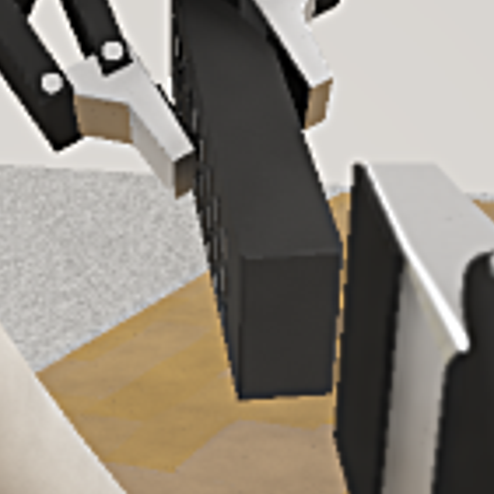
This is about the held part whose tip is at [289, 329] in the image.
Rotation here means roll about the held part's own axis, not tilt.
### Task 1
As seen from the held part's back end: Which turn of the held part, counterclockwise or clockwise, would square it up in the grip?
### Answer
Clockwise
